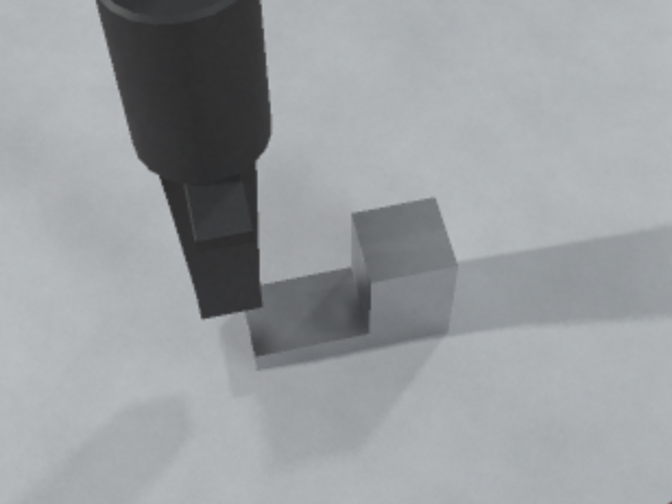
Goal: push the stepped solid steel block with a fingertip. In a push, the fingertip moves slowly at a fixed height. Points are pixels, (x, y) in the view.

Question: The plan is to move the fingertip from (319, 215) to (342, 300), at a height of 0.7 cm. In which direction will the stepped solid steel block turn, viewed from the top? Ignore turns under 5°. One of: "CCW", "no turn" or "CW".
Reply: CCW
